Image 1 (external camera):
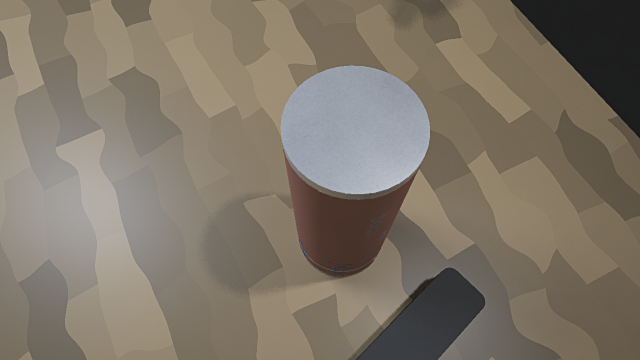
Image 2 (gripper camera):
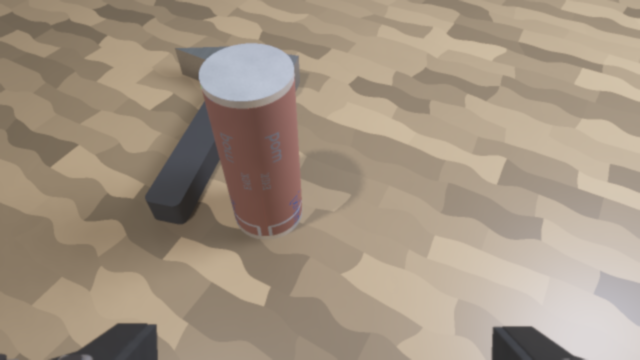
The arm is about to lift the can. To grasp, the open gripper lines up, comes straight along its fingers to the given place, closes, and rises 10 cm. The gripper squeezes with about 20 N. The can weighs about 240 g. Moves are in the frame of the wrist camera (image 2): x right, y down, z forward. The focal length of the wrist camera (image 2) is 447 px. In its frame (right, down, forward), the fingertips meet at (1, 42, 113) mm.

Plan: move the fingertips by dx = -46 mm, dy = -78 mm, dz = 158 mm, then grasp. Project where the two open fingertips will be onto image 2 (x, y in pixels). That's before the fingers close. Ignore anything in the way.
(177, 120) and (315, 121)

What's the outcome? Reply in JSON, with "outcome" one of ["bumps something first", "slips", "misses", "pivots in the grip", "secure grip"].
{"outcome": "secure grip"}

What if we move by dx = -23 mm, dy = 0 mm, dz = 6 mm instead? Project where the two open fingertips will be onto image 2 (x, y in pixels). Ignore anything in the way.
(77, 337) and (394, 340)

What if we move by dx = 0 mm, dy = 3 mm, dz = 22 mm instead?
(184, 328) and (462, 330)

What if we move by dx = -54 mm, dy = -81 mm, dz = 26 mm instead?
(16, 55) and (285, 56)

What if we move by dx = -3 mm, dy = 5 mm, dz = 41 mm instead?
(191, 314) and (435, 316)

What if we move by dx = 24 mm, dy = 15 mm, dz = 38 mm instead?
(270, 346) and (519, 348)

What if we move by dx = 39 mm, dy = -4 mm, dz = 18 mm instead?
(312, 308) and (599, 310)

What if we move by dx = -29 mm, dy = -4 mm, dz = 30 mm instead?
(101, 298) and (363, 300)
